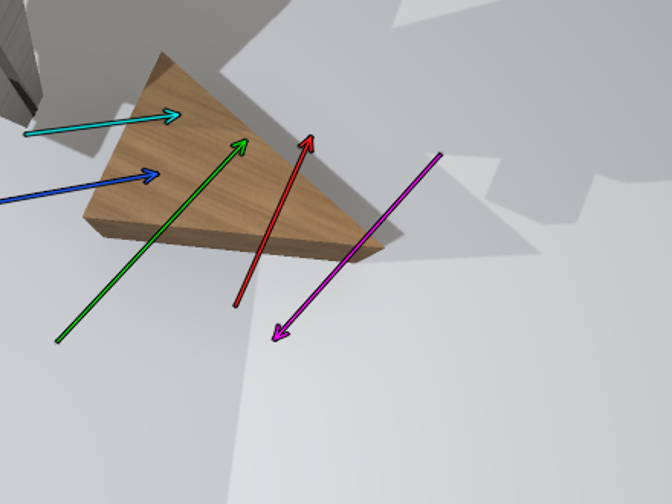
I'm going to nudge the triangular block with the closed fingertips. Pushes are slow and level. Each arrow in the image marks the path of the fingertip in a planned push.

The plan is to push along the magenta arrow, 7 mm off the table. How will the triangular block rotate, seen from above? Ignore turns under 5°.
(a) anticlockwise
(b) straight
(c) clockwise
c
